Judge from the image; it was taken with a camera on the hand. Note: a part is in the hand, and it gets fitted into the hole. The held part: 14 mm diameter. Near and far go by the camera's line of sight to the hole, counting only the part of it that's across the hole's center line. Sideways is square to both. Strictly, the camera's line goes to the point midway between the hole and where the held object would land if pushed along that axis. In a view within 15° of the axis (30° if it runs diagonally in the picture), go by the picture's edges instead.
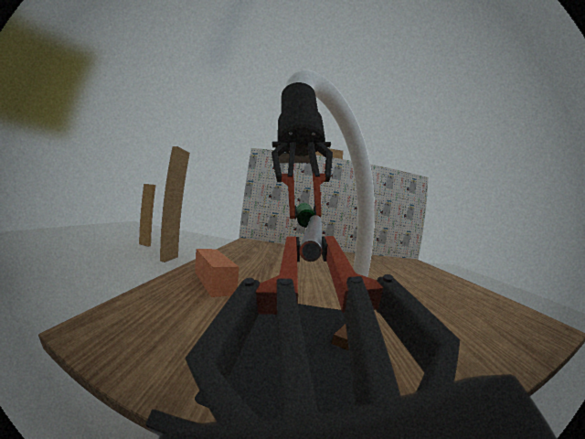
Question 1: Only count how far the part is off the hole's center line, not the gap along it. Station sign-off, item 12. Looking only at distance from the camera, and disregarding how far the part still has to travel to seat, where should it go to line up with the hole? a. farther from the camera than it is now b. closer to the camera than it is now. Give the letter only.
b

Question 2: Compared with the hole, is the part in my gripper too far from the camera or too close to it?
It's too far from the camera.

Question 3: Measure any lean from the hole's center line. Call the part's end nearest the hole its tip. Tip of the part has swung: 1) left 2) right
2

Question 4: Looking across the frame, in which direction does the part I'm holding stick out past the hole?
To the right.

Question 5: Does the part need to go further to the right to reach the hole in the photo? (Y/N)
N

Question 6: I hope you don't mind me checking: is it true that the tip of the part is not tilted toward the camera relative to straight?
Yes
